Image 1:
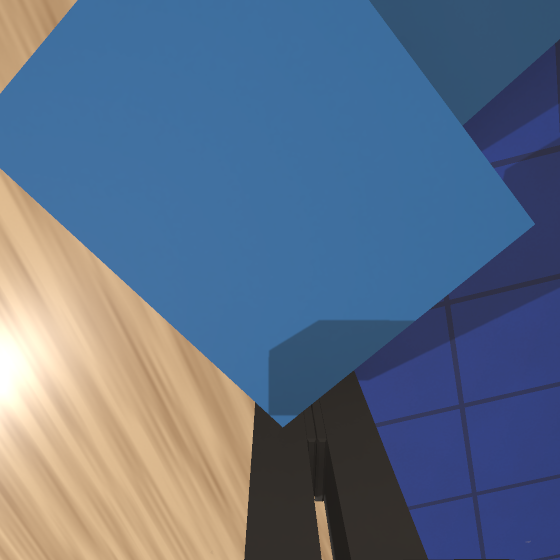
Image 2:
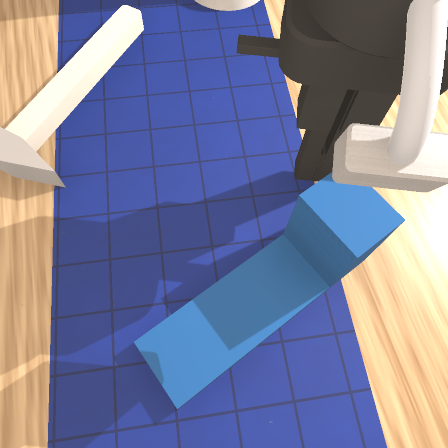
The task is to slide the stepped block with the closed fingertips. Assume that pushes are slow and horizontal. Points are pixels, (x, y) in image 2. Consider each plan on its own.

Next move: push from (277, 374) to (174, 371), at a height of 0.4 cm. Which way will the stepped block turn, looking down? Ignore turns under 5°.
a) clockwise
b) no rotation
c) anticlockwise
a

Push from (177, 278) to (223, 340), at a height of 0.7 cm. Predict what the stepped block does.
It slides, and turns counterclockwise by about 30° (seen from above).

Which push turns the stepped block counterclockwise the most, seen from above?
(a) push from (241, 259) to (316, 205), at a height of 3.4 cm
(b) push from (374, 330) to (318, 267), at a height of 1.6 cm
(b)

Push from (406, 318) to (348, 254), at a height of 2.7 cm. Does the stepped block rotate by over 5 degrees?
Yes.

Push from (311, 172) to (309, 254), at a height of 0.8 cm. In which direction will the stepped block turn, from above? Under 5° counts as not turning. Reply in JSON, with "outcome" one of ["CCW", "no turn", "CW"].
{"outcome": "CW"}

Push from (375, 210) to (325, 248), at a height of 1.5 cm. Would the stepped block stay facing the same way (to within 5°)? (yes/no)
yes

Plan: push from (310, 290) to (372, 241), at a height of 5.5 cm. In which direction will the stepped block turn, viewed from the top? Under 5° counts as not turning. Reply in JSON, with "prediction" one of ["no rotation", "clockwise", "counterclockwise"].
{"prediction": "counterclockwise"}

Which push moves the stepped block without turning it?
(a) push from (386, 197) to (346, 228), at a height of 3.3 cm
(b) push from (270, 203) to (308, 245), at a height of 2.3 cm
(a)

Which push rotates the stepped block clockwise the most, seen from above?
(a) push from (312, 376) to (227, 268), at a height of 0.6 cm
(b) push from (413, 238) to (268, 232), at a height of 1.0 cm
(a)
